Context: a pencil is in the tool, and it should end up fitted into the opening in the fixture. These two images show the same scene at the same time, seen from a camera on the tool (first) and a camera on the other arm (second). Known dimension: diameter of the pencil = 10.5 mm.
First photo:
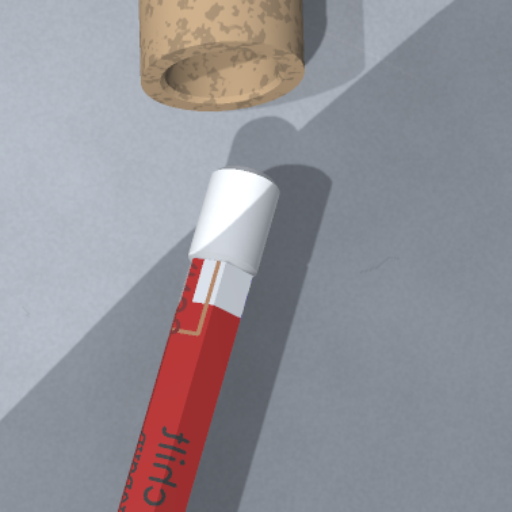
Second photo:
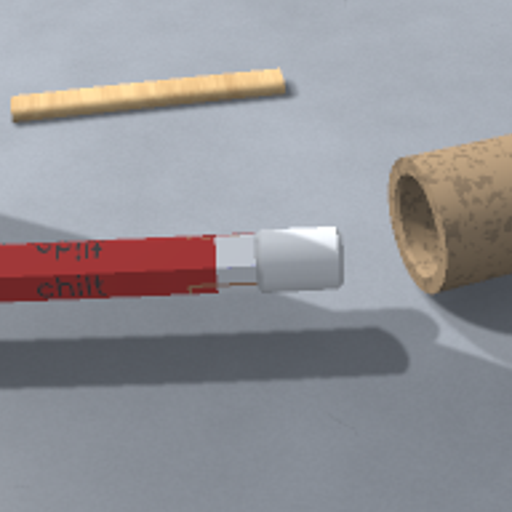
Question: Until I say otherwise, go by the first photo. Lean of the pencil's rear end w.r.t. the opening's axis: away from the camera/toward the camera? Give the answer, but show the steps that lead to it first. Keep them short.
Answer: If it were straight, the pencil would be seen about 71° from end-on
It's seen about 69° from end-on
Its rear end leans 71 - 69 = 2° toward the camera, so its leading end points away from the camera
=> toward
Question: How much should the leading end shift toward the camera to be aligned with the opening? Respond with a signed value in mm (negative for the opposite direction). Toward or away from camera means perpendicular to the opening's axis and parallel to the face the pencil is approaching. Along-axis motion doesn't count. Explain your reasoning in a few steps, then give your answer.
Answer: The first photo: leading end at x=247, y=178, opening at x=222, y=78
The second photo: leading end at x=342, y=257, opening at x=416, y=226
Let g be the gap along the axis, d the offset away from the first photo's camera, and s the offset to the right in the first photo
s ≈ 3.3 mm
In the first photo it looks 14.1 mm out along the axis: 0.92 g + 0.4 d = 14.1
In the second photo it looks 2.3 mm across the axis (down is positive): 0.88 d + 0.48 s = 2.3
Solving: g = 15.0 mm, d = 0.8 mm
=> +0.8
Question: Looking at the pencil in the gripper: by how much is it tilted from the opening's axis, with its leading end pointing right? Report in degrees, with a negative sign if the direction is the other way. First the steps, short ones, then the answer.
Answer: Leading end at x=247, y=178
30 mm back along its center line: x=191, y=371
If it were straight, that would be at x=252, y=379
The difference has a component of 61.1 px left
At about 6.84 px/mm, that's 61.1 / 6.84 = 8.9 mm
Its rear end leans asin(8.9 / 30) = 17° that way, so its leading end points right
=> +17
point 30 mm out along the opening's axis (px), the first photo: x=227, y=278
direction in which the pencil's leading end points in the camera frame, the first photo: [0.28, -0.96, 0.06]
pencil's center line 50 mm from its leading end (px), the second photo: x=45, y=271
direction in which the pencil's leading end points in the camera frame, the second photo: [0.99, -0.05, 0.11]
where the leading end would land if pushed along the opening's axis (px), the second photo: x=424, y=237
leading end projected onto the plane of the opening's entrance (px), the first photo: x=244, y=79
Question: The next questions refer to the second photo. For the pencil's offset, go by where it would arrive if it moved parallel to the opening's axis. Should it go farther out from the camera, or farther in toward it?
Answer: Farther out from the camera, 2.5 mm.
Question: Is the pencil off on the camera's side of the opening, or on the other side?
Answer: the camera's side
